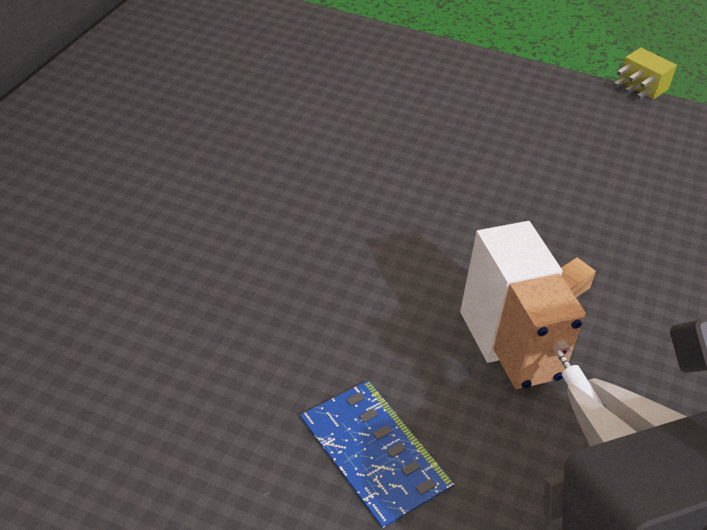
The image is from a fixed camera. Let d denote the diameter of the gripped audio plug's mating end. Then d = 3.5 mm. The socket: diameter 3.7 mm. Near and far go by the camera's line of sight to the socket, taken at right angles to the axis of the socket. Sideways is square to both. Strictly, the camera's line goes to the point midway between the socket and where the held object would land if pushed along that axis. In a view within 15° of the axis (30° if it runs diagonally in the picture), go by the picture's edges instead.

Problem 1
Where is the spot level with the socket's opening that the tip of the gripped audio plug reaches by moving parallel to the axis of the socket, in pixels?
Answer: (557, 350)

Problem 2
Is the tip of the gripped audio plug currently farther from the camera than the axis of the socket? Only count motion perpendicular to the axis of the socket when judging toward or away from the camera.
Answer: no

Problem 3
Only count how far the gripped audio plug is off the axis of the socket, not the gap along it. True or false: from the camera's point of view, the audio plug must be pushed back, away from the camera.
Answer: True

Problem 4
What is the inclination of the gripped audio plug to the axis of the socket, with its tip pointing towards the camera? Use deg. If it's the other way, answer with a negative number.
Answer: 3

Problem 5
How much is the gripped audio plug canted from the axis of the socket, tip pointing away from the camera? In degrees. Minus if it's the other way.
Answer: -3

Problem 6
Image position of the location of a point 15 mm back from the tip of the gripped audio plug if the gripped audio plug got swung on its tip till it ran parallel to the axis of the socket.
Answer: (570, 372)

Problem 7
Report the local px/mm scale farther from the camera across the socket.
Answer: 0.9

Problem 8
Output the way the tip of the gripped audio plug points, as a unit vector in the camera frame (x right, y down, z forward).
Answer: [-0.34, -0.71, 0.62]

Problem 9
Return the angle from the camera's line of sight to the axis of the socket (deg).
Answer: 60

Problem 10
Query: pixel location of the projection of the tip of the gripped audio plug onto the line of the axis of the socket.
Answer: (564, 354)

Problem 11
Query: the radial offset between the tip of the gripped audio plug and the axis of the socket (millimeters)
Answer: 6.2
